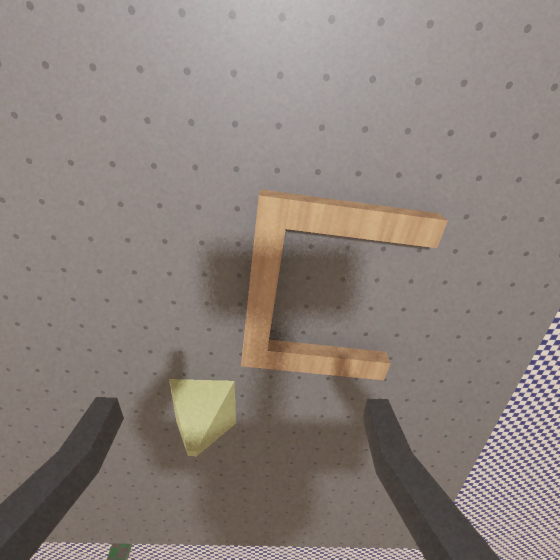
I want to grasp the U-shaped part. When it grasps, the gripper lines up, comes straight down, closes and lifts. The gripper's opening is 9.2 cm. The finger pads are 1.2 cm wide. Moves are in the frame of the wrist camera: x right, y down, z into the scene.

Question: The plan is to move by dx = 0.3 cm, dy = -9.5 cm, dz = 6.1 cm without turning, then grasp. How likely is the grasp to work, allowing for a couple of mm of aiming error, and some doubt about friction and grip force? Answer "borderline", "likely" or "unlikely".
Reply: unlikely
